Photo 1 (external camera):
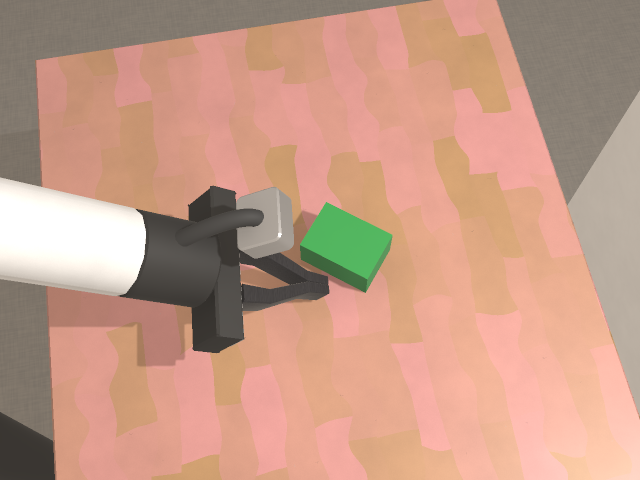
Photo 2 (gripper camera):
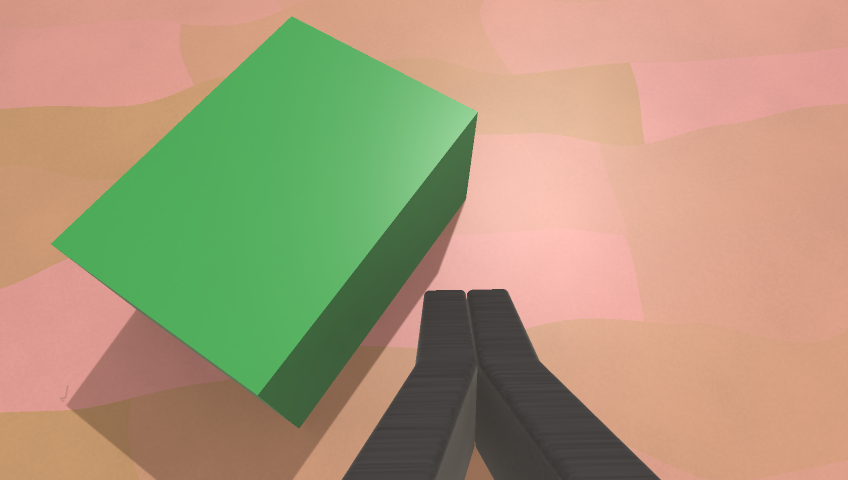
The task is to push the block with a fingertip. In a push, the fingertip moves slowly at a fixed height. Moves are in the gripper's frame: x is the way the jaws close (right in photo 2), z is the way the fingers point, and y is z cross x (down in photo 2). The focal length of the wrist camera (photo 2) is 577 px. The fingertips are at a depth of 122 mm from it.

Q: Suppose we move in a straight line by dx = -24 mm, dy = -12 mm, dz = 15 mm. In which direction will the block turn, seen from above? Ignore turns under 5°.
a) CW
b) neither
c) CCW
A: b
